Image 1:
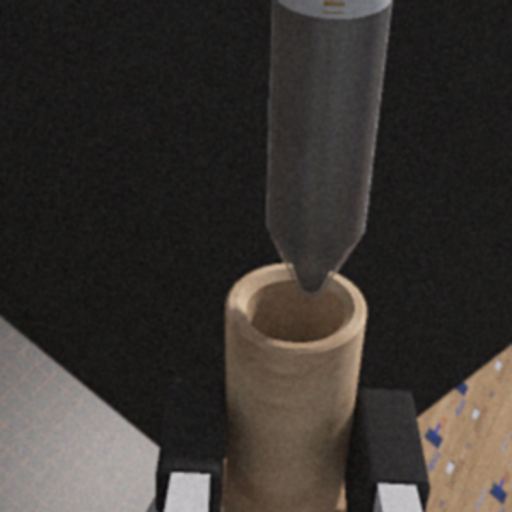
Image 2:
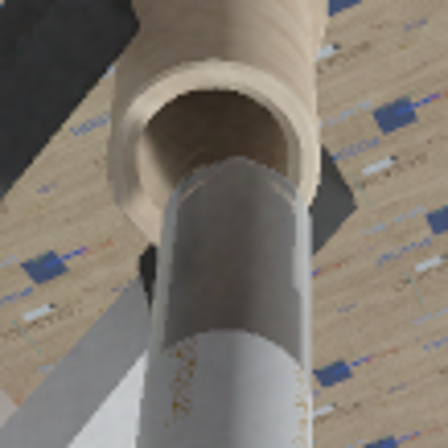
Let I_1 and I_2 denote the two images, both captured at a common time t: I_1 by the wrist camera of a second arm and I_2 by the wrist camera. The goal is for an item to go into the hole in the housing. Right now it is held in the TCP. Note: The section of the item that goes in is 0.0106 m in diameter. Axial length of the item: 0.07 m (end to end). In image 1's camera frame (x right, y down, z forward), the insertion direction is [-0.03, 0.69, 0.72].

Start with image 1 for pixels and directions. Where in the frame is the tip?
(310, 291)

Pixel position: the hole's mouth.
(296, 304)

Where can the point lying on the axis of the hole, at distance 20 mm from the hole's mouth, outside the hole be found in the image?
(306, 146)

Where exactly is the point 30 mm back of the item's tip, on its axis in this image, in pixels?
(329, 38)

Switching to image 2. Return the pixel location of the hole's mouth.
(212, 165)

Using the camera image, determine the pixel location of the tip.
(239, 172)

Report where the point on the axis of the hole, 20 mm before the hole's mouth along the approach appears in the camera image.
(210, 284)

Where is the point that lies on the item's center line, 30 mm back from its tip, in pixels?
(228, 371)

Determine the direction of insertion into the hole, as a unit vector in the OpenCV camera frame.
[0.02, -0.56, 0.83]

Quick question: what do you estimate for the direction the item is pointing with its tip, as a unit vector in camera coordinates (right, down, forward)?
[0.04, -0.57, 0.82]

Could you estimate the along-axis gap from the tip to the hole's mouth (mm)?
0.9 mm

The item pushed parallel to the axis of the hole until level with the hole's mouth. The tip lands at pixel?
(239, 167)

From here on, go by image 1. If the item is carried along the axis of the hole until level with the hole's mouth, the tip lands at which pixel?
(309, 297)

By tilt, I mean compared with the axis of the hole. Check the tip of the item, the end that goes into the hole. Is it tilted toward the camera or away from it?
Away from it

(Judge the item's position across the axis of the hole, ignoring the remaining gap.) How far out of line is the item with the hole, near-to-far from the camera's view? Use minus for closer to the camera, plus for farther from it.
+1.3 mm

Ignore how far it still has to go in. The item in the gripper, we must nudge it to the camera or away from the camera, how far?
To the camera, 1.3 mm.

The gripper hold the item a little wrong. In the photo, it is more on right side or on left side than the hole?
Right side

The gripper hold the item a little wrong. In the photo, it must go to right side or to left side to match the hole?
Left side

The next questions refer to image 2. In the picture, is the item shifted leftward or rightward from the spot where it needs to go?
It's shifted rightward.

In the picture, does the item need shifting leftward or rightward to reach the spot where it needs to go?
It needs shifting leftward.

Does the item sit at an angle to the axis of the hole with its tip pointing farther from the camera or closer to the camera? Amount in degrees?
closer, 1°

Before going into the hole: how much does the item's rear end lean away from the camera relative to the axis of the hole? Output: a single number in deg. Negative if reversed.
1

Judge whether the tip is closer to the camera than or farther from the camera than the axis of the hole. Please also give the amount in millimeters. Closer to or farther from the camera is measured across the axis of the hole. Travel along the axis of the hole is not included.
farther, 0.1 mm
